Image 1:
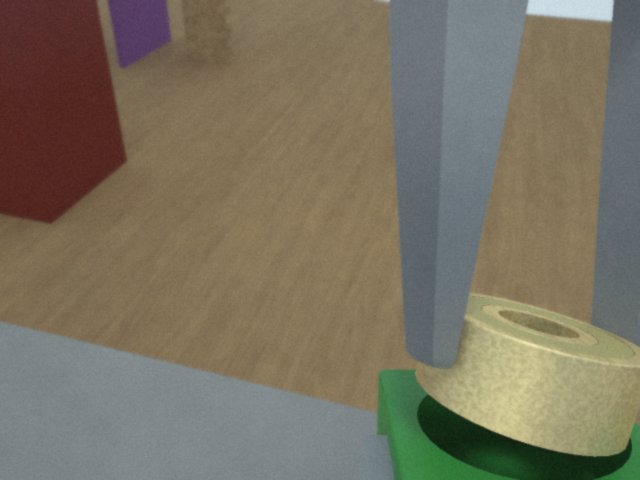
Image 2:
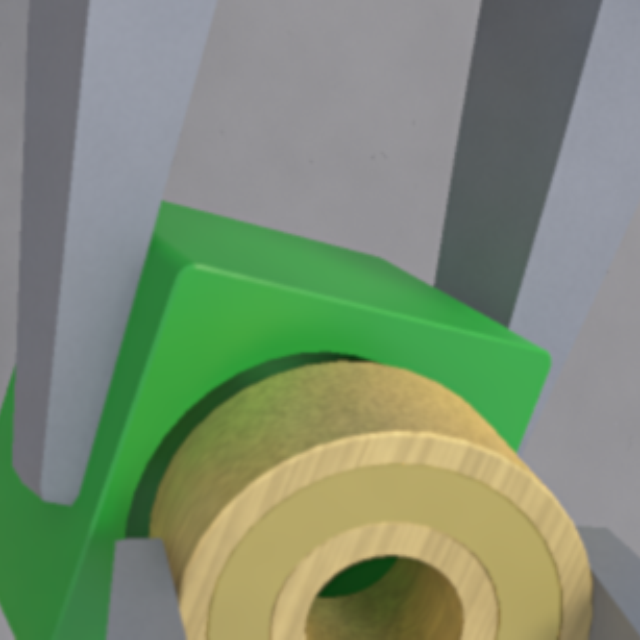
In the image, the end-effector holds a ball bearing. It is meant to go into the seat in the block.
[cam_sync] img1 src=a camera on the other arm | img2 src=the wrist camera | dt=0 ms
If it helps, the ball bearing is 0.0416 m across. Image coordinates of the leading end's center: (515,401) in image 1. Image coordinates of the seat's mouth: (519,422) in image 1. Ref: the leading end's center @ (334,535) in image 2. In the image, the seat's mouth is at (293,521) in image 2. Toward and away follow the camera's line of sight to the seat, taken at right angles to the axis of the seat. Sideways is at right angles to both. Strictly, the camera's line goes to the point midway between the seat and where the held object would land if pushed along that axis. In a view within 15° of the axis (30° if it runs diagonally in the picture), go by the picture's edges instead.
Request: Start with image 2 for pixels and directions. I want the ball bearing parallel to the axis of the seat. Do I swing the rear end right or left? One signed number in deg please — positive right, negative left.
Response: 10

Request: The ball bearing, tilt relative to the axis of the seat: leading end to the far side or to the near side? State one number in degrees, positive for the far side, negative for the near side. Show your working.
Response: Leading end at (334,535)
10 mm back along its center line: (363,587)
If it were straight, that would be at (384,585)
The difference has a component of 11.9 px to the near side
At about 7.54 px/mm, that's 11.9 / 7.54 = 1.6 mm
Its rear end leans asin(1.6 / 10) = 9° that way, so its leading end points to the far side
Final answer: 9
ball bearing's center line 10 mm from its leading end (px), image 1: (529,354)
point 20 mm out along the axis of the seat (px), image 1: (525,330)
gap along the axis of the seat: 5.6 mm
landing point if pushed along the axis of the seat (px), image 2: (309,510)
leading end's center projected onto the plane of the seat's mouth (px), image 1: (514,426)

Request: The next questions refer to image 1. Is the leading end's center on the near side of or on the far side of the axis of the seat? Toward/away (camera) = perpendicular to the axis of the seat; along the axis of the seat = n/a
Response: near side

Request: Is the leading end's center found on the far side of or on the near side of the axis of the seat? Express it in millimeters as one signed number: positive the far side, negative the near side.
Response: -2.1
